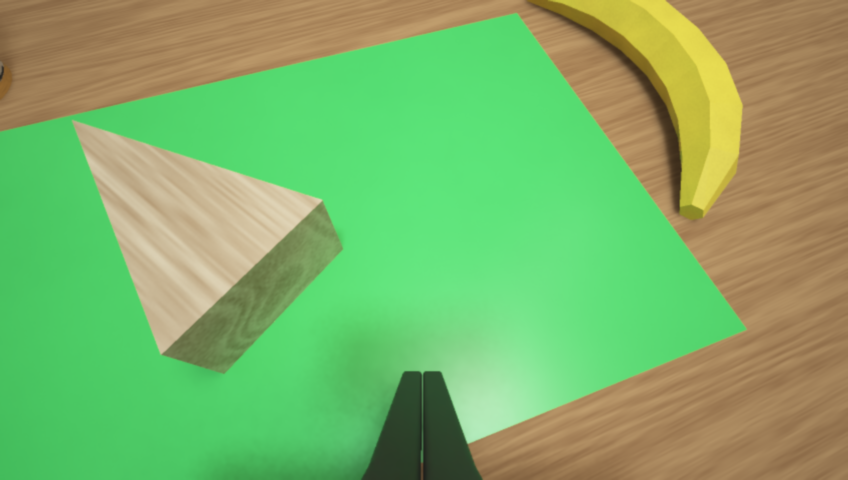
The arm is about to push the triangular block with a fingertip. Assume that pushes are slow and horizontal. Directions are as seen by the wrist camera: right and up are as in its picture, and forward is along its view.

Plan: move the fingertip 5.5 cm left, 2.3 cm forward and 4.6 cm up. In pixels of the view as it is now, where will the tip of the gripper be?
[278, 248]

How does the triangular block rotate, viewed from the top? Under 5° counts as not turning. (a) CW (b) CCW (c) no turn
b

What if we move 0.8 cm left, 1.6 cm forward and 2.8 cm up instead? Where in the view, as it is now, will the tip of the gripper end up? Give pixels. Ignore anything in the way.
[400, 300]
